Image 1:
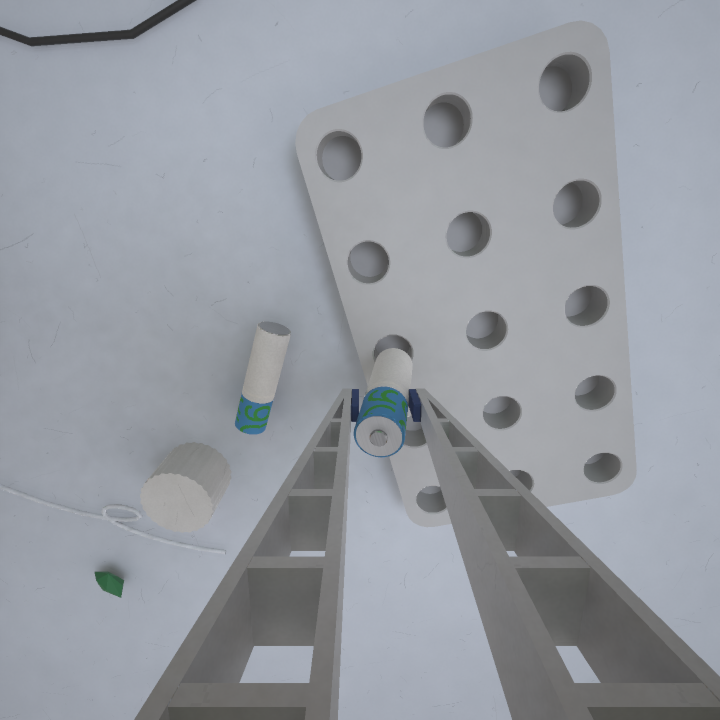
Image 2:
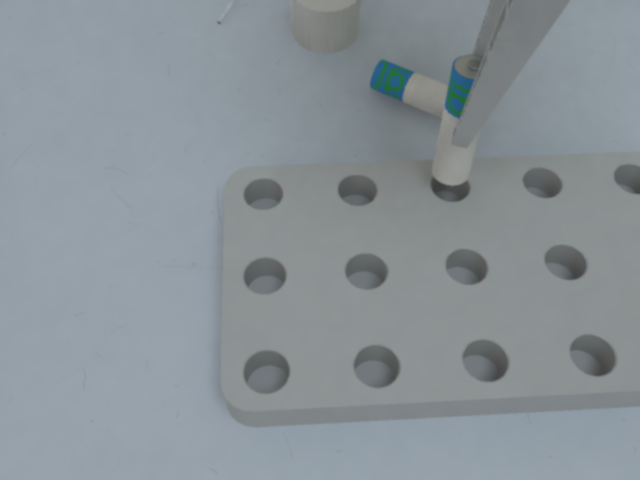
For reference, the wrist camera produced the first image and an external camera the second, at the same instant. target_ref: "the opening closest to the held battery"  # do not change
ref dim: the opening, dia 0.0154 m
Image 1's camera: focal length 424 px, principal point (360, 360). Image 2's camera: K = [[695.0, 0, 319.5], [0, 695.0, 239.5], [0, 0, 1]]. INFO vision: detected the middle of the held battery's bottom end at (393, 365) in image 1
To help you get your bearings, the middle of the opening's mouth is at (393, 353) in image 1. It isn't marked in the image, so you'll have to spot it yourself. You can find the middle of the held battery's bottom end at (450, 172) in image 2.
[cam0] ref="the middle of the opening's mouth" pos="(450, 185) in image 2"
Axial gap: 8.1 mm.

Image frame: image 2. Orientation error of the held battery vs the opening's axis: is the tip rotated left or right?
Right
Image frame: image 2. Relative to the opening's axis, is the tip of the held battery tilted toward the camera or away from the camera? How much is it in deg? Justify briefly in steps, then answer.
Tip at (450, 172)
50 mm back along its center line: (474, 66)
If it were straight, that would be at (475, 77)
The difference has a component of 10.2 px away from the camera
At about 2.12 px/mm, that's 10.2 / 2.12 = 4.8 mm
Its rear end leans asin(4.8 / 50) = 6° that way, so its tip points toward the camera
So: Toward, 6°
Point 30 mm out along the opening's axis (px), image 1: (394, 385)
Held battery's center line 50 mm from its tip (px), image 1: (378, 436)
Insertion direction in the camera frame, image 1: [0.06, -0.37, 0.93]
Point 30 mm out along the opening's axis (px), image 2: (464, 134)
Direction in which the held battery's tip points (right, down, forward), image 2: [-0.01, 0.63, 0.78]
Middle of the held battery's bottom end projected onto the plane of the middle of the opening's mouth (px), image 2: (446, 185)
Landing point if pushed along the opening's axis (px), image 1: (393, 357)
